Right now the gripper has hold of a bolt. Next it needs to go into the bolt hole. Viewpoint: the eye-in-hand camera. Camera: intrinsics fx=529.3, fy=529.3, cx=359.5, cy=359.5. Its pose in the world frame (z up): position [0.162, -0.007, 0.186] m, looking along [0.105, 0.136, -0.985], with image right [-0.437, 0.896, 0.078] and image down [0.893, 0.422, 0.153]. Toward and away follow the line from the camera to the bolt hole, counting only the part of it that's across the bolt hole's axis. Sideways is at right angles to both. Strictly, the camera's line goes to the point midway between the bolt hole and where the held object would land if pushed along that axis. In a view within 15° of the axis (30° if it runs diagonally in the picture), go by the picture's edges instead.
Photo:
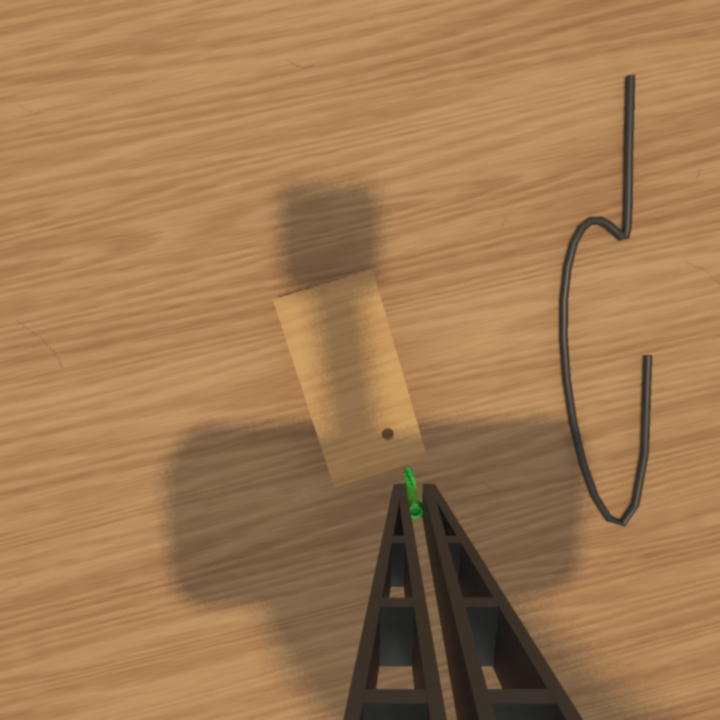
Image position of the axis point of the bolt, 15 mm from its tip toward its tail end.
(412, 498)
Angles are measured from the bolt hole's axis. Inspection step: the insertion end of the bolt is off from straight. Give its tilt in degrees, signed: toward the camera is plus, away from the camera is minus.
6°
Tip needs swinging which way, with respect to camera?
Away from the camera.
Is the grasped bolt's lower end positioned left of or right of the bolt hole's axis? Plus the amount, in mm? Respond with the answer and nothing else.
1 mm right
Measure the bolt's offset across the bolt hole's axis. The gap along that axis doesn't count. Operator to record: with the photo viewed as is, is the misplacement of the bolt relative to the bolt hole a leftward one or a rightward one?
Rightward
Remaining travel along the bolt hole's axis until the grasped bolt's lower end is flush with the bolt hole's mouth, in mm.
20 mm
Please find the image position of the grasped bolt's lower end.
(408, 471)
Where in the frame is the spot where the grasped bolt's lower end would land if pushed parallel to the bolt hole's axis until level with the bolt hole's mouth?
(398, 449)
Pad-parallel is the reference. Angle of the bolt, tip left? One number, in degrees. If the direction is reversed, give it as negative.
0
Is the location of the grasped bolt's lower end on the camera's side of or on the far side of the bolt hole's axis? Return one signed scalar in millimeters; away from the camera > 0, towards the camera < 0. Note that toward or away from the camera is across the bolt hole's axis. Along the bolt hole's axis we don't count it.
+7
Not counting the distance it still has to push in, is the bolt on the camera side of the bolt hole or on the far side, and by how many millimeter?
On the far side, 7 mm.
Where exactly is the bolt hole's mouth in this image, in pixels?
(387, 434)
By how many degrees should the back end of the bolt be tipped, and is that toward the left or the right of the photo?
8°, toward the right.
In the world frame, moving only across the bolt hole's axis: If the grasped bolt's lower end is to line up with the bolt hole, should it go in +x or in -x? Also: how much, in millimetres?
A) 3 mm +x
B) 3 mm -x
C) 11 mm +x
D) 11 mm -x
B
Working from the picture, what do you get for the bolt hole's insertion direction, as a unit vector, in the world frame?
[0.00, 0.00, -1.00]
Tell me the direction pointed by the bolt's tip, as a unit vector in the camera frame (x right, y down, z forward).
[0.00, -0.30, 0.95]
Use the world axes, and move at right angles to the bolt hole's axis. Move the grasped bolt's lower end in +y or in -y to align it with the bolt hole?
-y
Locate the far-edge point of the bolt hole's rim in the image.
(390, 439)
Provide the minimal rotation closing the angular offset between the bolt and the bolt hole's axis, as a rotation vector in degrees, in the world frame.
[0, -10, 0]
